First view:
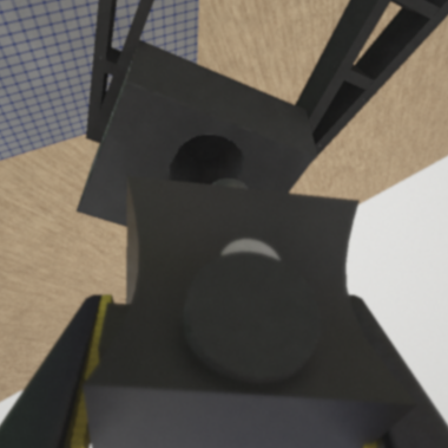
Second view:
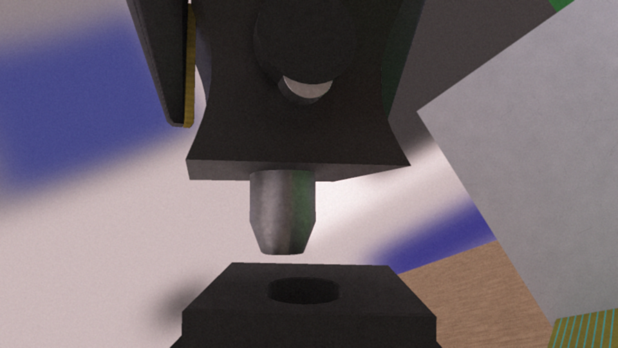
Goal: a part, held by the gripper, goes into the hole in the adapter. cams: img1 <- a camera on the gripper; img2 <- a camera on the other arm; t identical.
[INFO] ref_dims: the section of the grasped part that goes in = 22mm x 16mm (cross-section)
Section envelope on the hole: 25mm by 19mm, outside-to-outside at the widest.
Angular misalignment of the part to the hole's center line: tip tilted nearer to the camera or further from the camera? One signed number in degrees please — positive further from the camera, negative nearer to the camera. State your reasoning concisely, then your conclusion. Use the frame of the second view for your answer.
If it were straight, the part would be seen about 80° from end-on
It's seen about 84° from end-on
Its back end leans 84 - 80 = 4° further from the camera, so its tip points nearer to the camera
So: -4
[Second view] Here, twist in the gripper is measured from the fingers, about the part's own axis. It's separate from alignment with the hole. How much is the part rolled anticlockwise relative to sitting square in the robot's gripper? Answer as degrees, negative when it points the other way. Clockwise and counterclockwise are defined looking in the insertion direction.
-9
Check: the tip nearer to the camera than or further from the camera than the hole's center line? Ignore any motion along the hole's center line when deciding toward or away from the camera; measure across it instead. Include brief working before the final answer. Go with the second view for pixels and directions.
The second view: tip at (281, 252), hole at (303, 288)
The first view: tip at (227, 196), hole at (205, 170)
Let g be the gap along the axis, d the offset away from the second view's camera, and s the offset to the right in the second view
s ≈ -6.0 mm
In the second view it looks 9.1 mm out along the axis: 0.96 g + 0.26 d + 0.01 s = 9.1
In the first view it looks 6.7 mm out along the axis: 0.65 g + 0.72 d - 0.25 s = 6.7
Solving: g = 10.0 mm, d = -1.8 mm
So: Nearer
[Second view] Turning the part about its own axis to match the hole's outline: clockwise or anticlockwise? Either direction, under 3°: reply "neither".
Clockwise
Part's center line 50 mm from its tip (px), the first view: (228, 391)
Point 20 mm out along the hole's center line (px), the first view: (202, 222)
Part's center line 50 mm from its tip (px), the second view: (281, 65)
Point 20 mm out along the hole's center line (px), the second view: (305, 212)
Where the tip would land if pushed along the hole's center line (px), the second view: (281, 290)
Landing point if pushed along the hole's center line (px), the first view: (226, 172)
